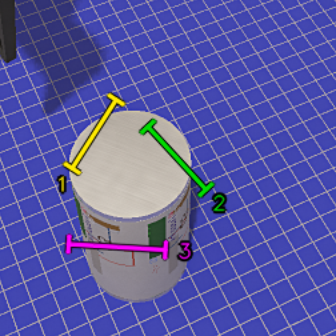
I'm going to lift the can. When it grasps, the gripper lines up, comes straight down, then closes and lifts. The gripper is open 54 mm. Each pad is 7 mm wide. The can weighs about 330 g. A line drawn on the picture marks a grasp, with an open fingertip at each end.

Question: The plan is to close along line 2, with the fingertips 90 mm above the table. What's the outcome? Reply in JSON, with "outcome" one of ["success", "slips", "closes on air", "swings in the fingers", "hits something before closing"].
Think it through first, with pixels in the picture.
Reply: Open fingertips: [147, 126] and [206, 189]
Way in: clear.
The fingers overlap it by 32 mm from their tips.
They meet a corner or a slope.
That's too steep for friction to hold.
Answer: {"outcome": "slips"}
